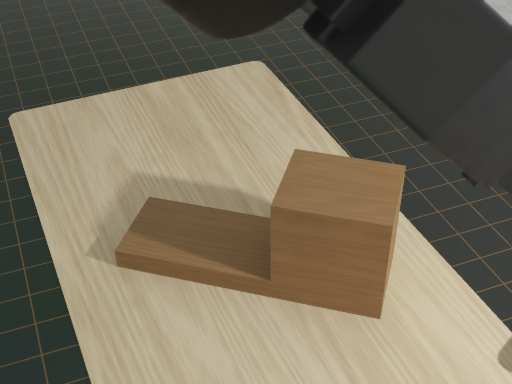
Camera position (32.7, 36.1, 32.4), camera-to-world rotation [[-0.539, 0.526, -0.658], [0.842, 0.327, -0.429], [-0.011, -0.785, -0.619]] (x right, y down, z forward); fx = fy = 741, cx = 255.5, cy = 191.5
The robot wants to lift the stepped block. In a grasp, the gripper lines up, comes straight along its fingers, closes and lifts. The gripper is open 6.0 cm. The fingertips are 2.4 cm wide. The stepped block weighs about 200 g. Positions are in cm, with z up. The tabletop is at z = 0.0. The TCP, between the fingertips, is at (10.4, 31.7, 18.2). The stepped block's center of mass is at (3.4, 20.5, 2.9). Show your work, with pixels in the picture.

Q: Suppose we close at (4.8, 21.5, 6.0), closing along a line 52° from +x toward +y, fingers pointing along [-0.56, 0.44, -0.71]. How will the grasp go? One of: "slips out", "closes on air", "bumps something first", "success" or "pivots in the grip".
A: Open fingertips: (291, 182) and (333, 248)
Their height above the table: 6.0 cm
Way in: a finger hits the stepped block at (286, 169).
Answer: bumps something first
